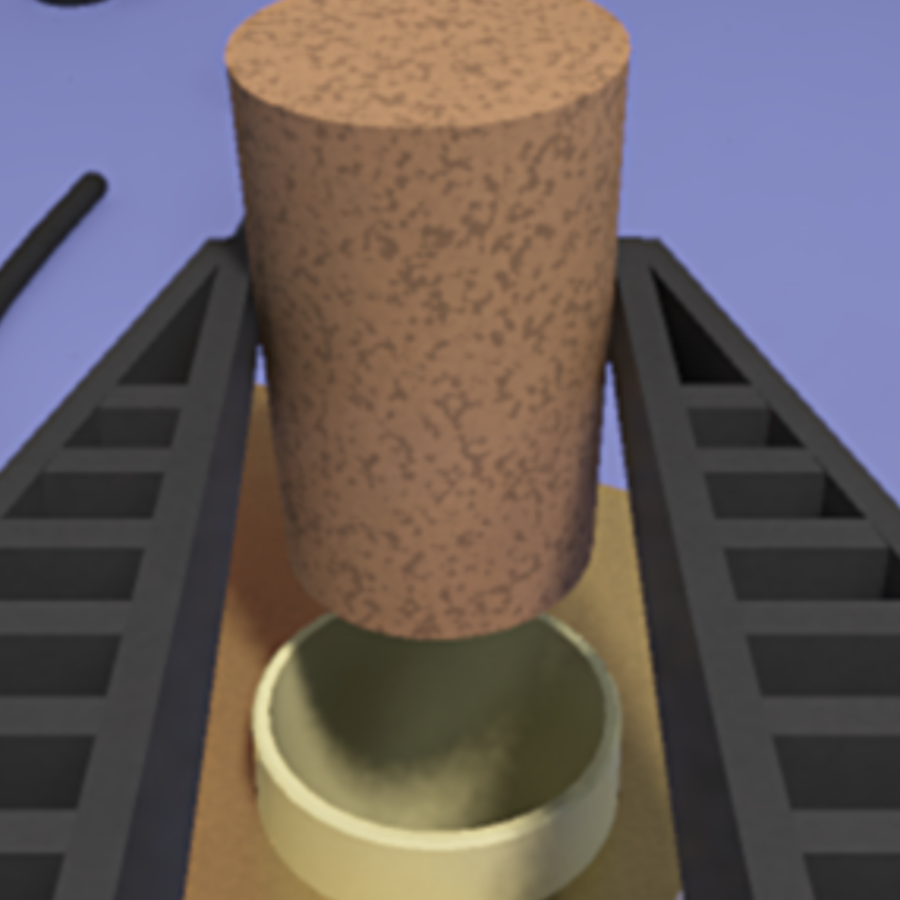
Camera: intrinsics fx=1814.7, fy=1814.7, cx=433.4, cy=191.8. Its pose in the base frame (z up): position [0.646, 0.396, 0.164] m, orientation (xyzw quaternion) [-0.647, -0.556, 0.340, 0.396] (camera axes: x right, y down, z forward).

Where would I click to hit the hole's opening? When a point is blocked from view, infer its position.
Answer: [437, 703]
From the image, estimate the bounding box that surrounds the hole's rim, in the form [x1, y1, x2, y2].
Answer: [269, 593, 606, 832]
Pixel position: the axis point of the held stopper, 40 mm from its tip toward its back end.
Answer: [428, 98]
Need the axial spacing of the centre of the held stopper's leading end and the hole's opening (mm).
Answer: 11 mm
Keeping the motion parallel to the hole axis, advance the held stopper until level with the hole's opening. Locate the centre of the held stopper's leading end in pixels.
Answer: [440, 640]
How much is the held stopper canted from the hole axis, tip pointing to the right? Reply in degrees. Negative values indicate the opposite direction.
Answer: 1.3
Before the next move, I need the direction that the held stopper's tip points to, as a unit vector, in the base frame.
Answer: [0.00, 0.02, -1.00]
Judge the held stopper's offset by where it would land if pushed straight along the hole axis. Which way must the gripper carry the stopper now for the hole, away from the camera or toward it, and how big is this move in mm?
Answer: Toward the camera, 8 mm.
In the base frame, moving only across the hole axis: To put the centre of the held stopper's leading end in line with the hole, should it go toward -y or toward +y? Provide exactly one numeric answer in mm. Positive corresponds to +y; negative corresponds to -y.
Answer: -1
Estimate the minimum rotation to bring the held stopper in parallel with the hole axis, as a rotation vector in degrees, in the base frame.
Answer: [-1, 0, 0]
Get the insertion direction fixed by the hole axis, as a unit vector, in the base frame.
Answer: [0.00, 0.00, -1.00]
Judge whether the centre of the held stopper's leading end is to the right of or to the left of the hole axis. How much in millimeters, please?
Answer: 0 mm
